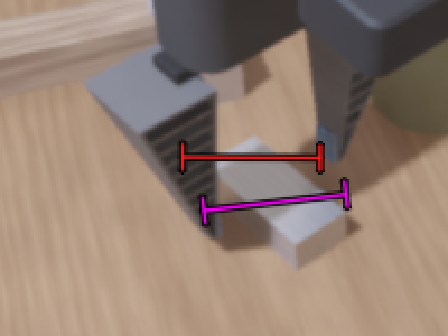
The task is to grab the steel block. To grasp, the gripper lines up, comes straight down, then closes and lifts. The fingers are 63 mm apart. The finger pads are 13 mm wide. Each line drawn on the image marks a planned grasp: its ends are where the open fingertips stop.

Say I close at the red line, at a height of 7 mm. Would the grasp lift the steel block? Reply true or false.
false
